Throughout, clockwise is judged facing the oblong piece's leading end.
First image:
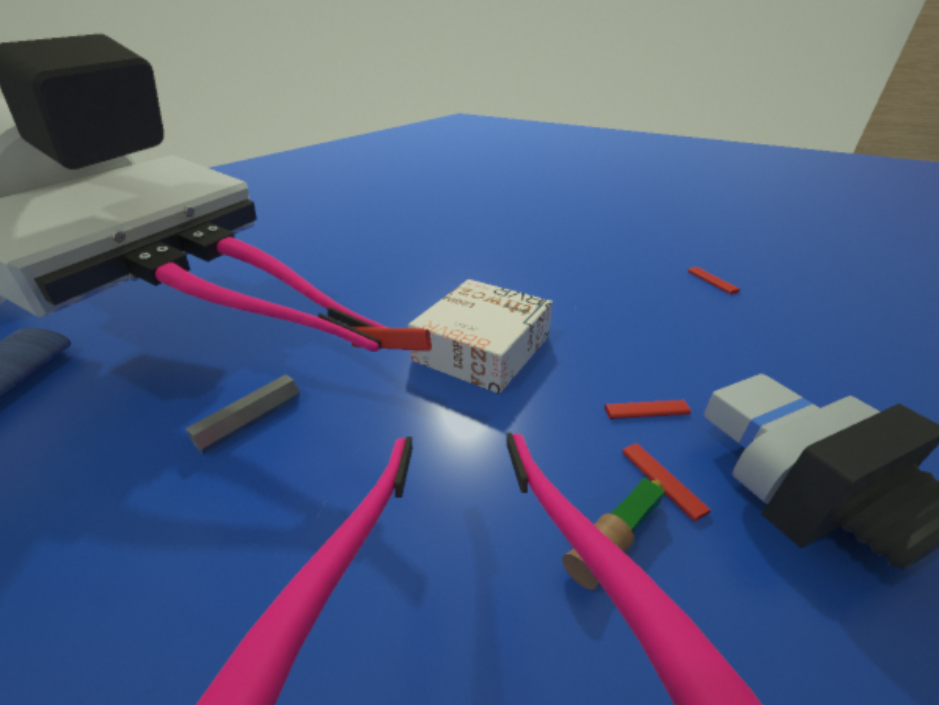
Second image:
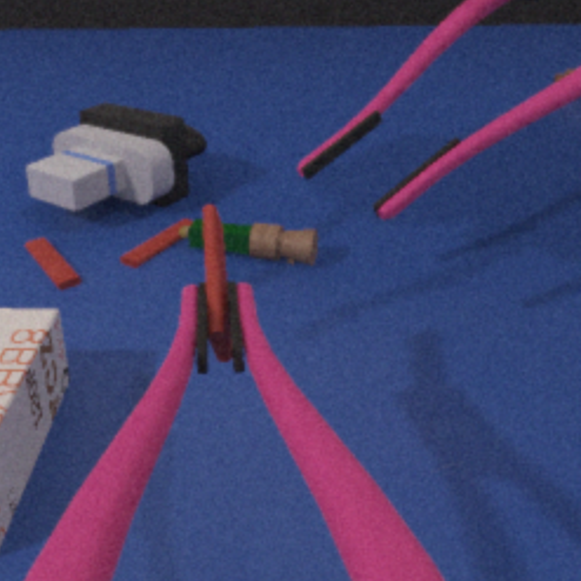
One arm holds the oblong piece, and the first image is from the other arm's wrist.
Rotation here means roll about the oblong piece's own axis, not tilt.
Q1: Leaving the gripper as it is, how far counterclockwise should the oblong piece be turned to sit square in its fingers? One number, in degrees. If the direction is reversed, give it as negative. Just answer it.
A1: +13
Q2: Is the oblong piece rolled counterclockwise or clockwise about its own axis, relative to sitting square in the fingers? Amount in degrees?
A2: 13 degrees clockwise
